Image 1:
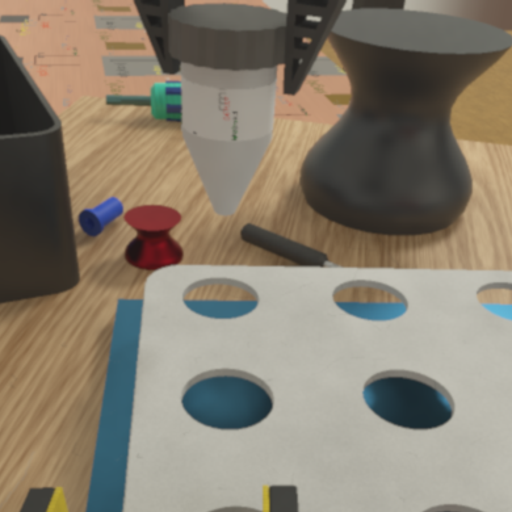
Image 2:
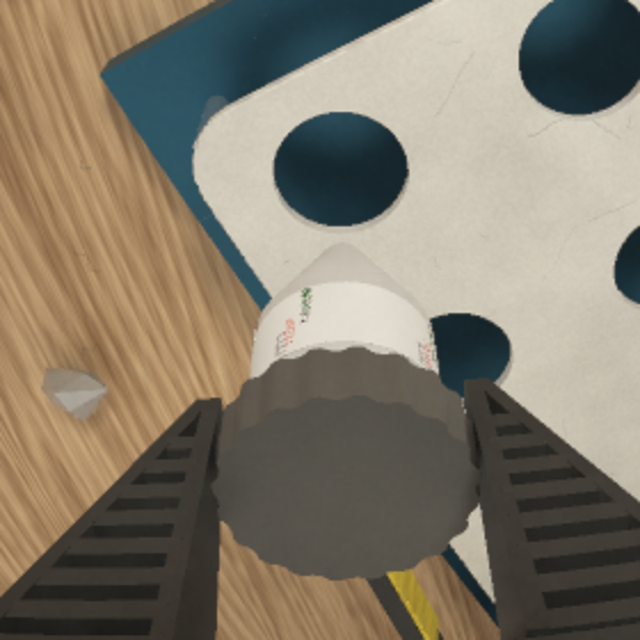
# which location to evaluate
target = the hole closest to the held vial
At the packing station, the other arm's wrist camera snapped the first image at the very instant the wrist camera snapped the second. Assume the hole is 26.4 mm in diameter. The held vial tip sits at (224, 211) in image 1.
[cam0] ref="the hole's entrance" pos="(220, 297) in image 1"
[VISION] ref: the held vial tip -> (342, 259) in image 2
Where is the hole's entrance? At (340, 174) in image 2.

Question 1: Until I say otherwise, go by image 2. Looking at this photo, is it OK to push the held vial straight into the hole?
Yes. It's lined up and straight, so slide it straight in.
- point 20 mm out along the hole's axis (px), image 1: (223, 244)
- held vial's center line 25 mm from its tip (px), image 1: (227, 128)
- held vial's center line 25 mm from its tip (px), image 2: (343, 352)
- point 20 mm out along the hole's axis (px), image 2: (341, 226)
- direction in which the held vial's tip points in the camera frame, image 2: [-0.05, -0.49, 0.87]
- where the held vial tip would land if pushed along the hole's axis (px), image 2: (340, 173)
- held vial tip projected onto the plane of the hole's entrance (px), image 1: (221, 297)
